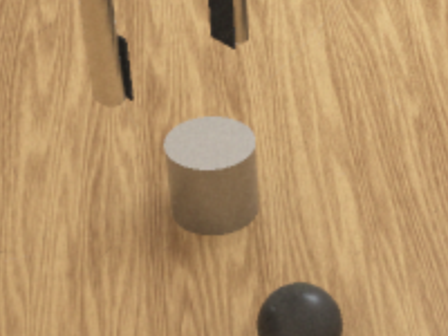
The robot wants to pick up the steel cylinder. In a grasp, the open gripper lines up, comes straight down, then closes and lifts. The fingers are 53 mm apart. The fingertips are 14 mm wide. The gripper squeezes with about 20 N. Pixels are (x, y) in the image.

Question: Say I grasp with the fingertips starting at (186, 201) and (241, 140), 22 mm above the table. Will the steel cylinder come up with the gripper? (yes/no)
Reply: yes
